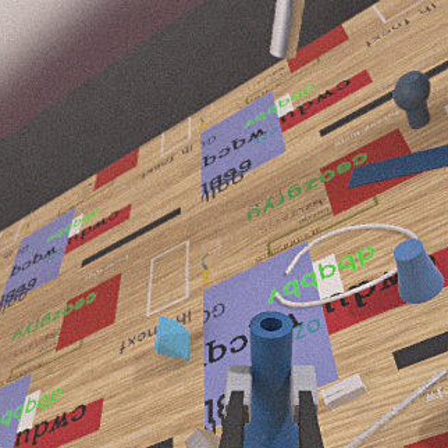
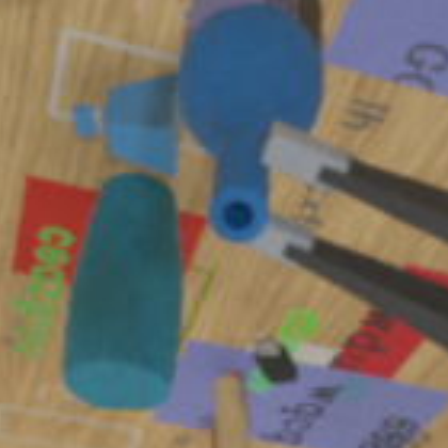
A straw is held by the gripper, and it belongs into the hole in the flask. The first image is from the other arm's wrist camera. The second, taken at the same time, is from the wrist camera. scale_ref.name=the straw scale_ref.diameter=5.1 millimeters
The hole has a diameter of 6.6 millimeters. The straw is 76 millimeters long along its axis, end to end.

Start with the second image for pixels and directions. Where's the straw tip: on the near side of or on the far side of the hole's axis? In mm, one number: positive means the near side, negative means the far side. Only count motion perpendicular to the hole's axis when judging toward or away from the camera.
2.1

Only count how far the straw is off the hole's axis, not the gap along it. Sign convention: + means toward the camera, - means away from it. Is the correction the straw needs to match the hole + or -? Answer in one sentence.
The correction is -.

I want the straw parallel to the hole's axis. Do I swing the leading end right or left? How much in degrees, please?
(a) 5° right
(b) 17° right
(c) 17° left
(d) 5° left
a

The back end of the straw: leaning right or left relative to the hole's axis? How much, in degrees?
5° right

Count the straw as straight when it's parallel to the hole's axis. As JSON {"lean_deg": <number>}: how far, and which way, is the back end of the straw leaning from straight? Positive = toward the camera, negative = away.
{"lean_deg": 8}

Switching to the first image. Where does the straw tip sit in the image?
[282, 54]

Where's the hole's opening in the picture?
[271, 324]

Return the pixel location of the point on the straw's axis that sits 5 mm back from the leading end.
[287, 23]

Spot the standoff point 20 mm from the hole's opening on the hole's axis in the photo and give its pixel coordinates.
[271, 263]

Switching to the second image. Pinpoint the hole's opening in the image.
[238, 215]

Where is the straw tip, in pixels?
[227, 389]

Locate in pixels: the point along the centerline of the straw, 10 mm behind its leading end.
[230, 417]

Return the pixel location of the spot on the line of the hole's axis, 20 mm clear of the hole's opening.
[233, 262]

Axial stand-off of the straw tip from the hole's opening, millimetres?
67.1 mm

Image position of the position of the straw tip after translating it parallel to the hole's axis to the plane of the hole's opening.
[243, 206]

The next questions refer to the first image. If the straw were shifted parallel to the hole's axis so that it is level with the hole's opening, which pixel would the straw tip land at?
[279, 325]

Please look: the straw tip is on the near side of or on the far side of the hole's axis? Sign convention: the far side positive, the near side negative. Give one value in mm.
-0.4
